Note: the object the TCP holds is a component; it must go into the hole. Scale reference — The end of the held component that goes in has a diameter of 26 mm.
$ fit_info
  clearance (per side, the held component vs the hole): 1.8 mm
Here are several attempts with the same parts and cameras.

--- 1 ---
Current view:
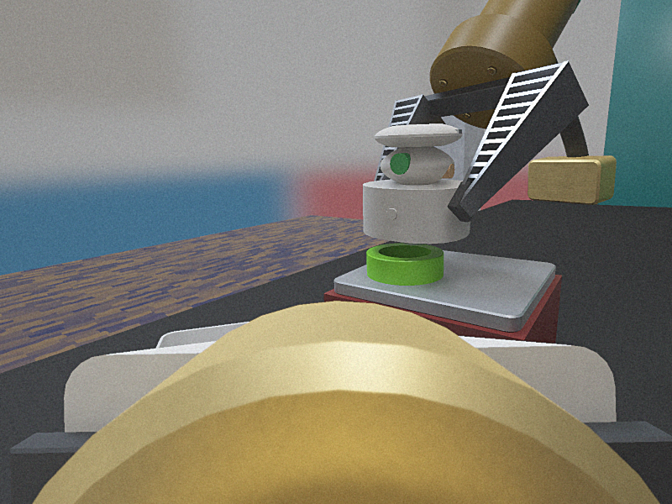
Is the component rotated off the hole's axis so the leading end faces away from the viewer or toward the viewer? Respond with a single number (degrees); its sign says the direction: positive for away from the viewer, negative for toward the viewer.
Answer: 2

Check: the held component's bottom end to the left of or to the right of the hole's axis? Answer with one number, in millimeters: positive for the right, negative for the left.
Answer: 6

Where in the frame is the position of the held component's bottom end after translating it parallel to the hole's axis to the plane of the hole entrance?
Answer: (414, 249)

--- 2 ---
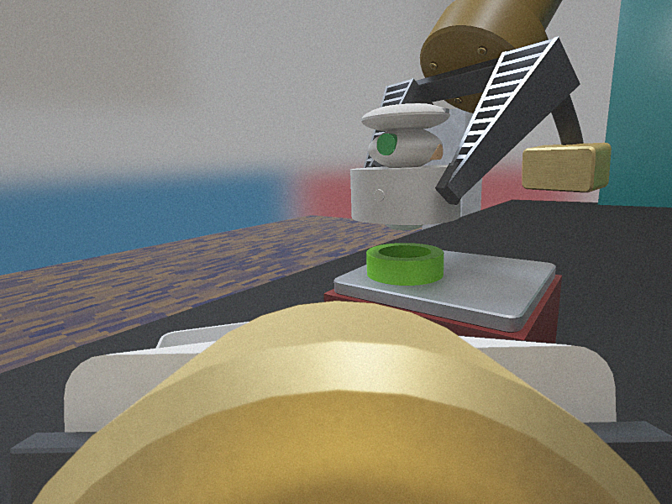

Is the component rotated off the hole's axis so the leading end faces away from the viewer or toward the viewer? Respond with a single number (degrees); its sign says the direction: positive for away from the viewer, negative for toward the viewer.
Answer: 0

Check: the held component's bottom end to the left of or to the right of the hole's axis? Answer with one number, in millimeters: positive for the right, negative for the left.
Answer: 0

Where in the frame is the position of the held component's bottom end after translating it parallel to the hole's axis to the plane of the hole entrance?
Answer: (404, 251)

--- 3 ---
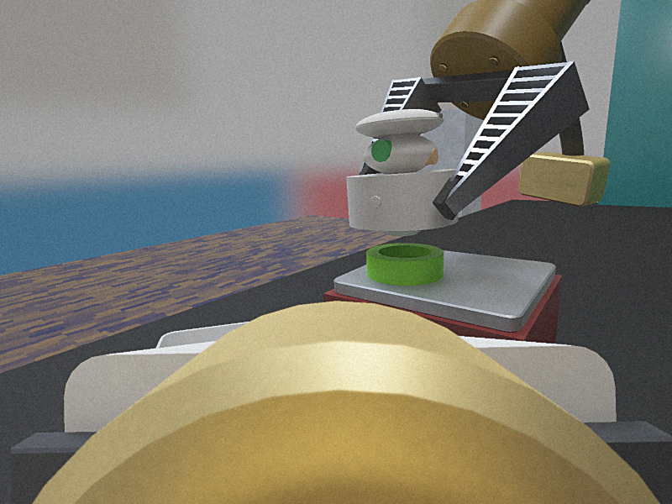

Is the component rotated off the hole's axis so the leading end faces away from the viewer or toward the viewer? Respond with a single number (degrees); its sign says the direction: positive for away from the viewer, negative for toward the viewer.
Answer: -1

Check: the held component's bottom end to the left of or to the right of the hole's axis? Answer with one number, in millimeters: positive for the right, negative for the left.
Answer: -1

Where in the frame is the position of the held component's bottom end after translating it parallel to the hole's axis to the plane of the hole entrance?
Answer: (402, 252)

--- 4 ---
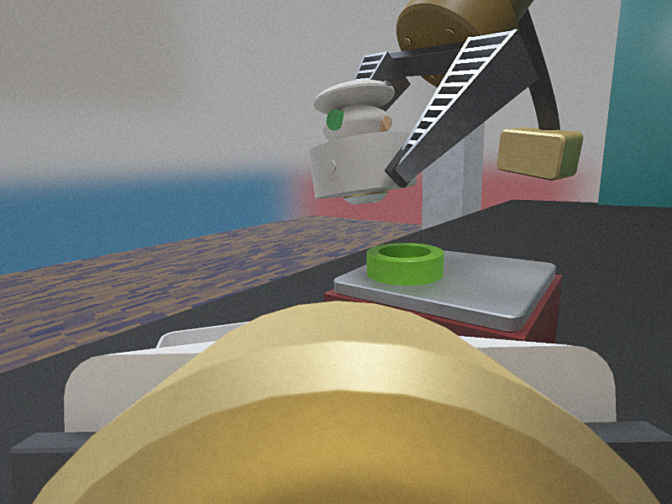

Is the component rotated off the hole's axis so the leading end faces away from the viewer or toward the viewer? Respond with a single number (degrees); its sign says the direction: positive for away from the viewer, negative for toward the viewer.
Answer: -7

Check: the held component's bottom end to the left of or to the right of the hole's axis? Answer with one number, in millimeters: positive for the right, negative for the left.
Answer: -21

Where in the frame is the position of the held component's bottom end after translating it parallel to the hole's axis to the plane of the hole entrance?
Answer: (367, 249)

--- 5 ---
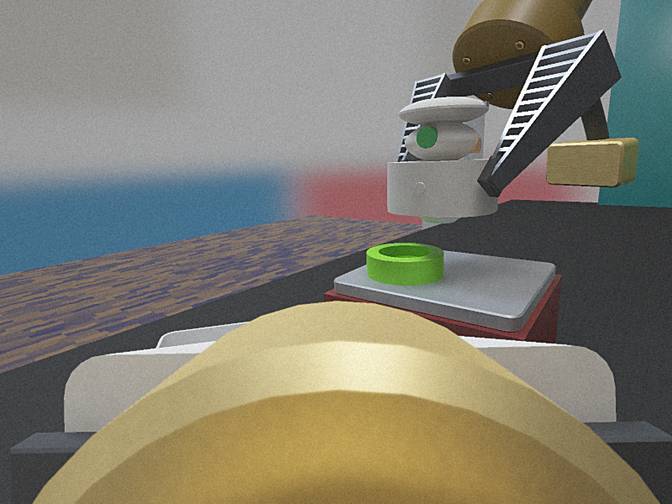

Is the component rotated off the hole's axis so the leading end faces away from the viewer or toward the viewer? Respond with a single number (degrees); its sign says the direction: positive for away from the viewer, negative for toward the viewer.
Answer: 0

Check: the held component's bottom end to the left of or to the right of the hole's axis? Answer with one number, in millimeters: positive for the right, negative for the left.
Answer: 19

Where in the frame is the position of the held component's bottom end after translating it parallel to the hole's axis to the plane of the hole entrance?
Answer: (439, 248)

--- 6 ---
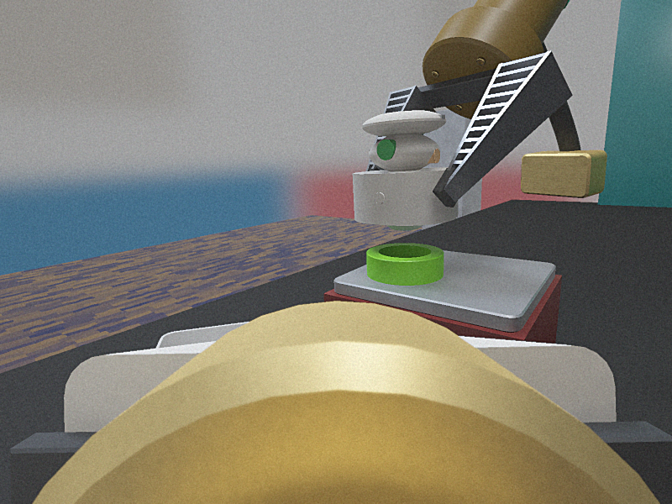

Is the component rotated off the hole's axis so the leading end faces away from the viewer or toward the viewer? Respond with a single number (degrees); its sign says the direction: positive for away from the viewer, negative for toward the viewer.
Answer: 0

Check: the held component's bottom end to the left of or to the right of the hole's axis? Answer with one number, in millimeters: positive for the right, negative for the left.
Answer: 0

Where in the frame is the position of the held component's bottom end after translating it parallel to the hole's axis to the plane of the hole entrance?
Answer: (405, 246)

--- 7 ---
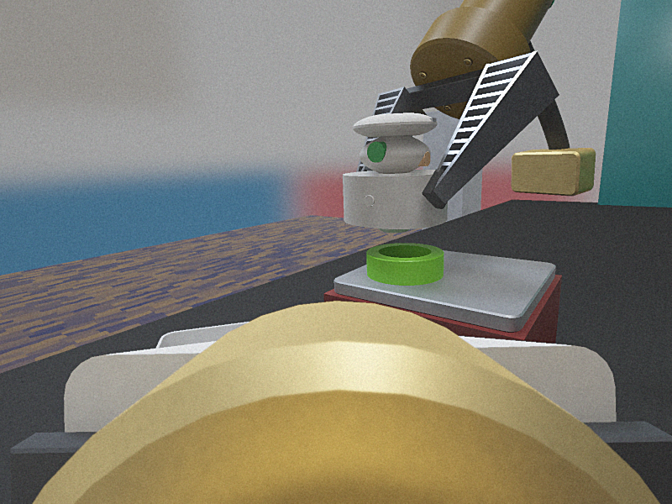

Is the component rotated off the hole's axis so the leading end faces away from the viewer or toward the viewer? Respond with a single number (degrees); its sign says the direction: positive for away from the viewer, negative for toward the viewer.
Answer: 1

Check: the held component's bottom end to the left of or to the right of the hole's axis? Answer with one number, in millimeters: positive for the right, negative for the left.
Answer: -6

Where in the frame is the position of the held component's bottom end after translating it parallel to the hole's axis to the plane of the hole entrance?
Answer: (394, 247)

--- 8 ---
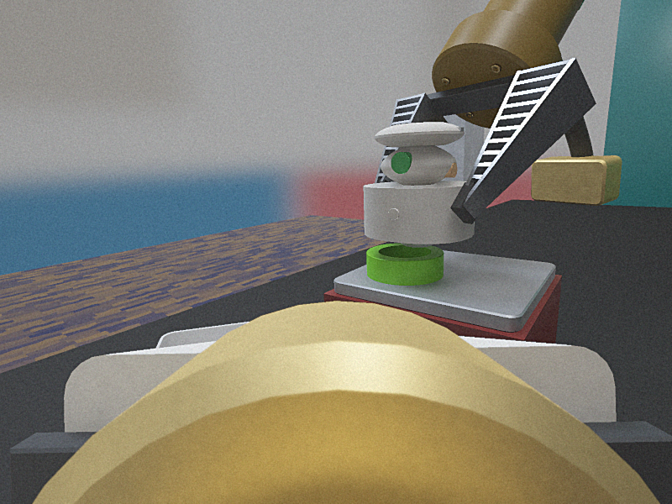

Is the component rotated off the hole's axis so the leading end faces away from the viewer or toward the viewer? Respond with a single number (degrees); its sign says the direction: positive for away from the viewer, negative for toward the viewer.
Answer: 0

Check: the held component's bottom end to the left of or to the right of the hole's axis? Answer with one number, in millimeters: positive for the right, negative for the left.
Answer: 7

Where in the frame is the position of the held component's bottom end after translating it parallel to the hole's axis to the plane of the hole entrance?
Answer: (417, 251)
